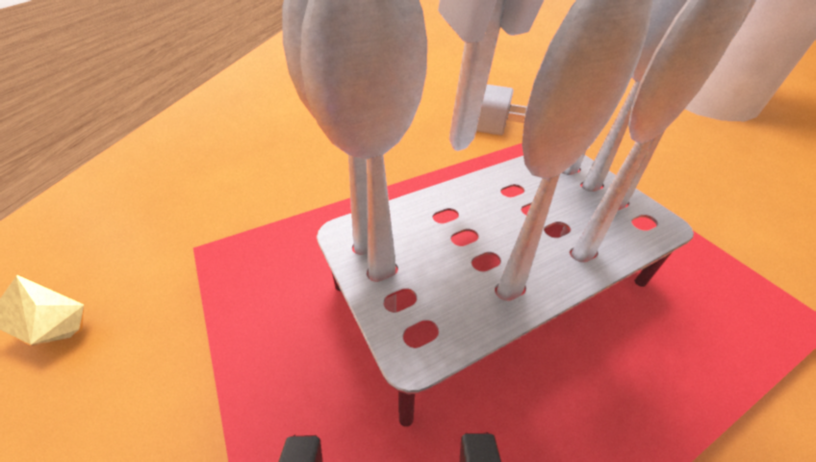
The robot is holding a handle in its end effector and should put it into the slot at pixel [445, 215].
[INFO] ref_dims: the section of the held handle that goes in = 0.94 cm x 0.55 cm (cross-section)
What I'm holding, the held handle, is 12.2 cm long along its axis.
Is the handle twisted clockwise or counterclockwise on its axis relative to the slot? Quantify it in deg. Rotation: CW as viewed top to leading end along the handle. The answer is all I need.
0°
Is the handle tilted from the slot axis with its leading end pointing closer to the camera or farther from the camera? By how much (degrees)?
farther, 7°
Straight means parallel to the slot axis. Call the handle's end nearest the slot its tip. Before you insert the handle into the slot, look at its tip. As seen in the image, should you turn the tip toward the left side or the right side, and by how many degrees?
The right side, 3 degrees
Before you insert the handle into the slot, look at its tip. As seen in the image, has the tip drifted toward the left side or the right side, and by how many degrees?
The left side, 3 degrees
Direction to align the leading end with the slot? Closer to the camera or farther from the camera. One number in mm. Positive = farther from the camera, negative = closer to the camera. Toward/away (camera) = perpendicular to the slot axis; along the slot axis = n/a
-5.3
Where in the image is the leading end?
[460, 146]
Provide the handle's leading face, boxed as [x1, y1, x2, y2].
[452, 142, 467, 150]
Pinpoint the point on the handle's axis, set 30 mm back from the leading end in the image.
[476, 63]
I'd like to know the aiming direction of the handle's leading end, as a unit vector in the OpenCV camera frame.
[-0.05, 0.60, 0.80]
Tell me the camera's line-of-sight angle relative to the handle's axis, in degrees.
51°
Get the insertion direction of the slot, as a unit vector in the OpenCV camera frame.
[-0.02, 0.71, 0.71]
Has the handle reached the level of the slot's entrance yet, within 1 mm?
no
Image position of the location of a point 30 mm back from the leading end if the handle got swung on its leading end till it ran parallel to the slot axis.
[471, 56]
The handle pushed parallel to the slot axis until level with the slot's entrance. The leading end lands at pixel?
[452, 207]
